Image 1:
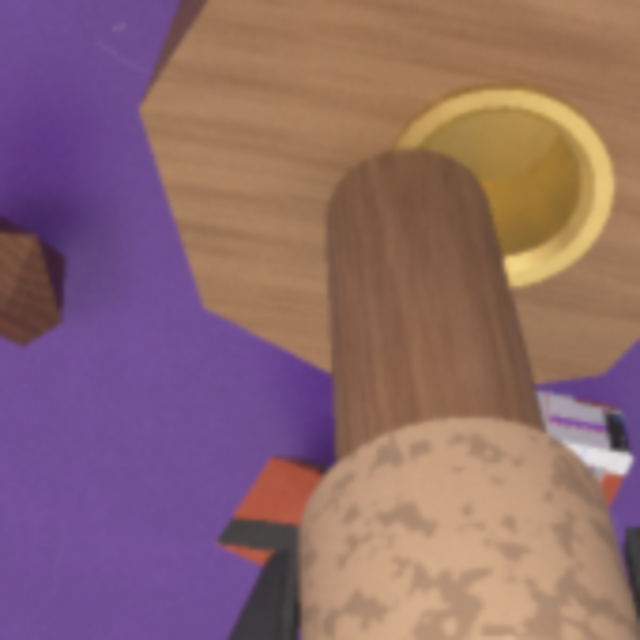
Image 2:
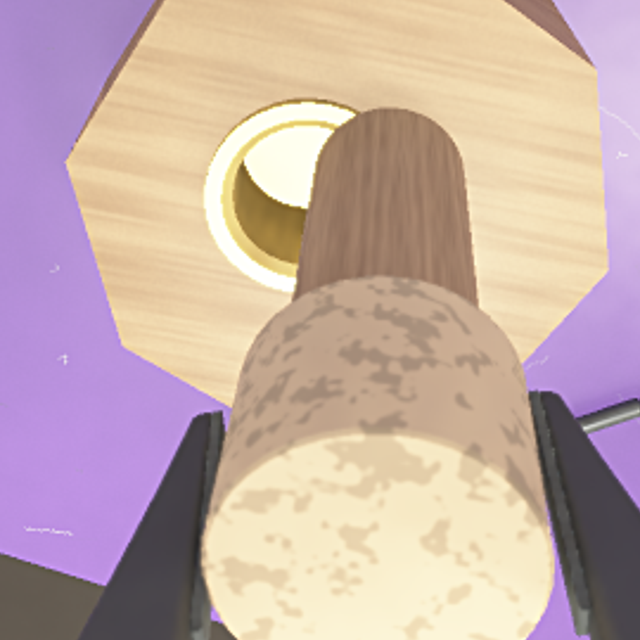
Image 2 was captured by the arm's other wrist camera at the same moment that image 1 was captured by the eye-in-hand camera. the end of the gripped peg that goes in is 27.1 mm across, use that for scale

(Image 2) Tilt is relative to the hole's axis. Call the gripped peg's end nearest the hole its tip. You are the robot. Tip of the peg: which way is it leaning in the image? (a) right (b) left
a

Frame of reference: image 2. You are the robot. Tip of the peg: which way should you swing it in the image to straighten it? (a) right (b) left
b

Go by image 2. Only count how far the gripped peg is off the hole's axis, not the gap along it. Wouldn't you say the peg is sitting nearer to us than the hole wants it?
Yes

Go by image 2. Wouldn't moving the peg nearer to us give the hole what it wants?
No

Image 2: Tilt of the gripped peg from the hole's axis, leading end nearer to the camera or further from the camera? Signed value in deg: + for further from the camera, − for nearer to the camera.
0

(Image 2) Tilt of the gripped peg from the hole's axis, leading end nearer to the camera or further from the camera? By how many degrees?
0°

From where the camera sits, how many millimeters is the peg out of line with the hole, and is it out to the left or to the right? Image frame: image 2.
14.9 mm, to the right

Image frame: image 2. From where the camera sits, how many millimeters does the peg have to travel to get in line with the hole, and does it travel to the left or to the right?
14.9 mm, to the left
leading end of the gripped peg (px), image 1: (408, 221)
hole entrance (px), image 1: (498, 193)
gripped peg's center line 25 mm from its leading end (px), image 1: (421, 308)
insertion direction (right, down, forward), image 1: [-0.01, -0.69, 0.73]
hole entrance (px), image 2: (307, 202)
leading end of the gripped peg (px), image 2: (388, 180)
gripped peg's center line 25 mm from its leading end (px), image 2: (386, 241)
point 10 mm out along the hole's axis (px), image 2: (306, 225)
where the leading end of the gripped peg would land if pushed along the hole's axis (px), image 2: (388, 178)
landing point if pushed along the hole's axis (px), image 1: (407, 218)
